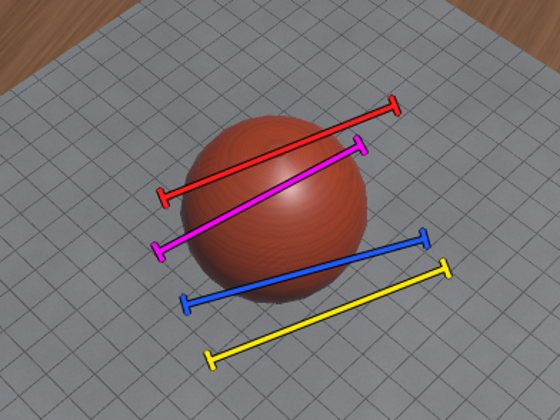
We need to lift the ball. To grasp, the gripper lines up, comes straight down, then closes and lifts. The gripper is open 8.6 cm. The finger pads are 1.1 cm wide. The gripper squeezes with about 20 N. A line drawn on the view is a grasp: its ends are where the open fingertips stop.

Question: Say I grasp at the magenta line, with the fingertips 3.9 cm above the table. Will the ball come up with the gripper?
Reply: Yes.
